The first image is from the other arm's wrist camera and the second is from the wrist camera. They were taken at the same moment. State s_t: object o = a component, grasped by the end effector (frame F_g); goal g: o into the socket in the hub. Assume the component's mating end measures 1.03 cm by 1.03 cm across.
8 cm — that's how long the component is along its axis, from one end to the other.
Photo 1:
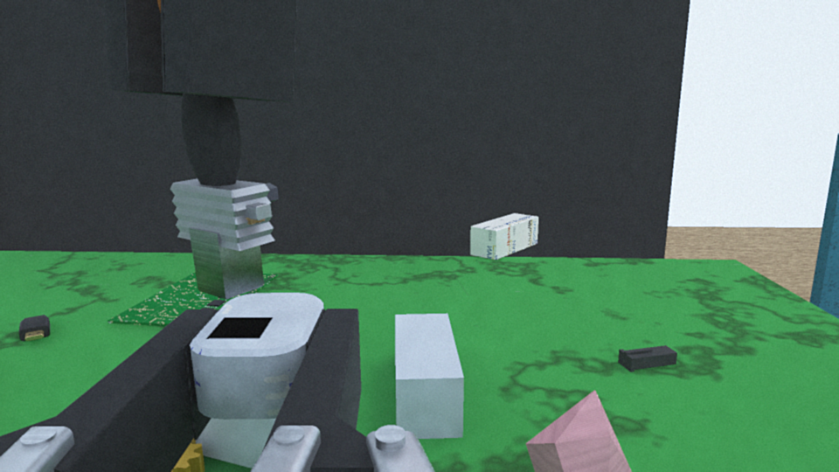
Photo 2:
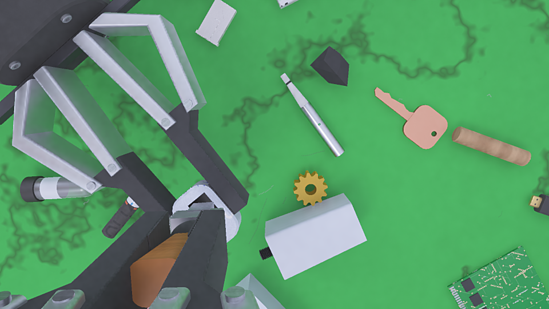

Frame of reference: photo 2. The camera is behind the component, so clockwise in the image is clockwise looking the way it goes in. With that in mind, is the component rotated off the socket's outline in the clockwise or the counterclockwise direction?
It's rotated off in the clockwise direction.
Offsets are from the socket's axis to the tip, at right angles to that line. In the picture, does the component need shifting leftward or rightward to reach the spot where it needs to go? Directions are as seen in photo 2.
It needs shifting leftward.
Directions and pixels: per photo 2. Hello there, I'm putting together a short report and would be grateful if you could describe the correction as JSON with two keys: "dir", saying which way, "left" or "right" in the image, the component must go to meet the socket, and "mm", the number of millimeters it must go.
{"dir": "left", "mm": 2.6}
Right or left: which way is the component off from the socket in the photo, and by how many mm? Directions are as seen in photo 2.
Right, 2.6 mm
